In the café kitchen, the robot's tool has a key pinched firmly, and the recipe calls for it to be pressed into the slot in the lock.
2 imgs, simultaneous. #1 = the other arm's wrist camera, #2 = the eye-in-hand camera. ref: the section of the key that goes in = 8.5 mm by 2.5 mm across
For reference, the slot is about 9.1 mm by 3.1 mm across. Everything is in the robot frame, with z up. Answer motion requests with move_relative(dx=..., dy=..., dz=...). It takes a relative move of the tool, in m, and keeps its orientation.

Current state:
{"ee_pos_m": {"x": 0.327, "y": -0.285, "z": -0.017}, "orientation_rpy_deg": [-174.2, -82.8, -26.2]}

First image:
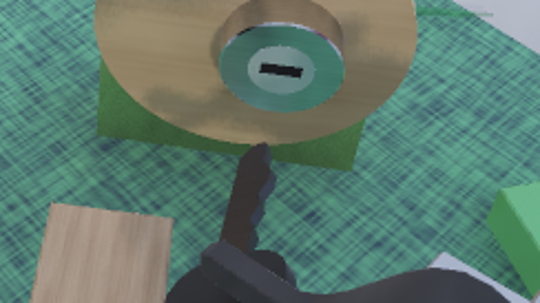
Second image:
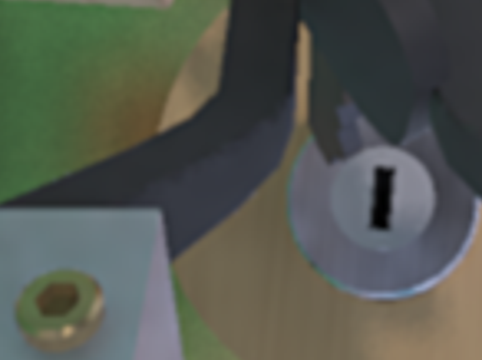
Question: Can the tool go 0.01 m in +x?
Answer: move_relative(dx=0.010, dy=0.000, dz=0.000)
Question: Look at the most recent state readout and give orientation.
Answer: [-174.2, -82.8, -26.2]
